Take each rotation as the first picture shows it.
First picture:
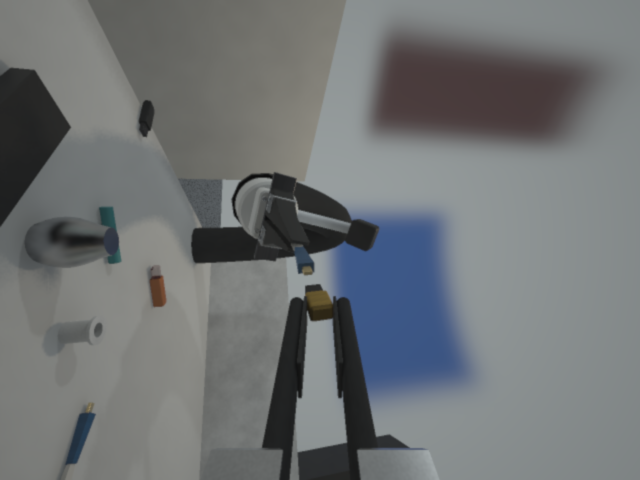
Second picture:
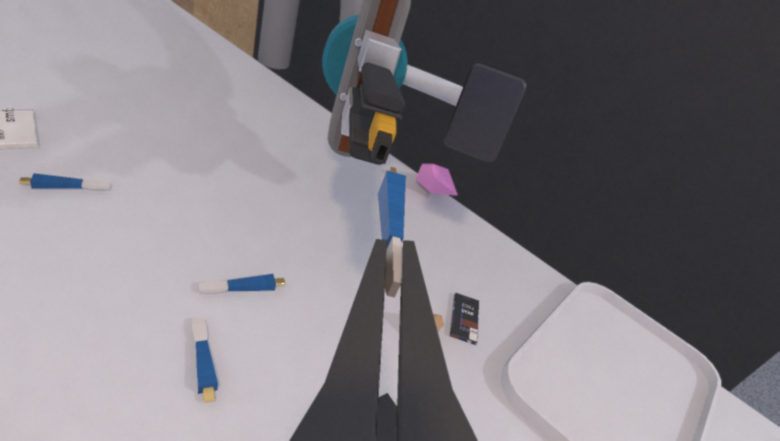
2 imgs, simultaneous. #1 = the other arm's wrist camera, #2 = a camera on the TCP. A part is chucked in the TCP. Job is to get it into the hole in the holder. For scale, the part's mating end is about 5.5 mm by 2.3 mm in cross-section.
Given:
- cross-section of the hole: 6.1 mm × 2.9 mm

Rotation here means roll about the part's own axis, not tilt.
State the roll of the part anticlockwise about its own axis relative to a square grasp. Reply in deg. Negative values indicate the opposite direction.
17

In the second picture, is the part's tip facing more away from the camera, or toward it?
Away

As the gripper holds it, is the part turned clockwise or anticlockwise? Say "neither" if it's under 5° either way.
Anticlockwise
